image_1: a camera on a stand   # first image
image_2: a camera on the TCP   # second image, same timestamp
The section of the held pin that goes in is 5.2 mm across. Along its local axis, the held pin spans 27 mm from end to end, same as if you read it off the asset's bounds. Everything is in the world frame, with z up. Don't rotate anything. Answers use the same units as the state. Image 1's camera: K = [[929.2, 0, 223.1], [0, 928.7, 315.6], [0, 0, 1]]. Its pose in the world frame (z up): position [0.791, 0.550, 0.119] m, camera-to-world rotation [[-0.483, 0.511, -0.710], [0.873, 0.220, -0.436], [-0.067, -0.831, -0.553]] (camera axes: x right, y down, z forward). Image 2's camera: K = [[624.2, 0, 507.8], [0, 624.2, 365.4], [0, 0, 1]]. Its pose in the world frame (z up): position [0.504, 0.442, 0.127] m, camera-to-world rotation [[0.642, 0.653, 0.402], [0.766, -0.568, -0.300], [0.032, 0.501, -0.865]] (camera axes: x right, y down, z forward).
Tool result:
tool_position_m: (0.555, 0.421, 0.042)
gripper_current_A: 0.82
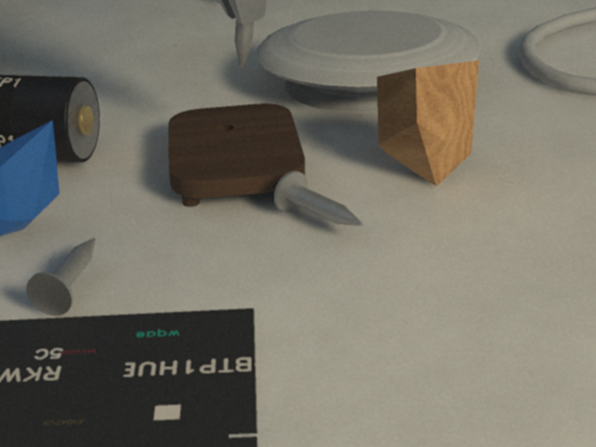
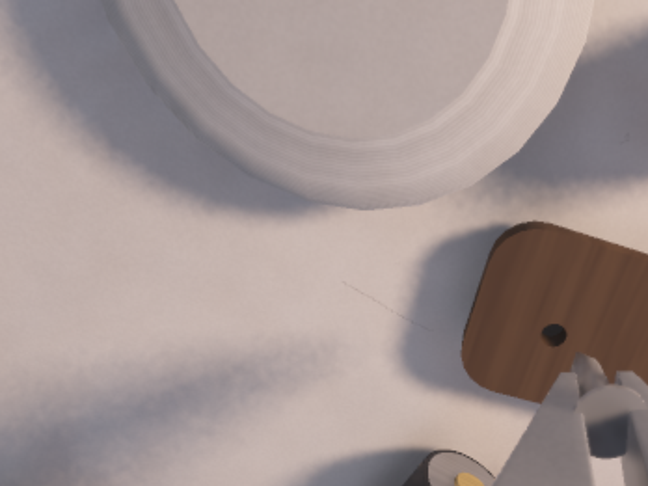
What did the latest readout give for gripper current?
0.82 A
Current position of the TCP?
(0.555, 0.421, 0.042)
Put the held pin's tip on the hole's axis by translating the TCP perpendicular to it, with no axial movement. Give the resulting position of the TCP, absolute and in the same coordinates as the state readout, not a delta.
(0.558, 0.415, 0.042)
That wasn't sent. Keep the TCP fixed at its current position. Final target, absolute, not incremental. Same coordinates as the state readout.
(0.555, 0.421, 0.042)
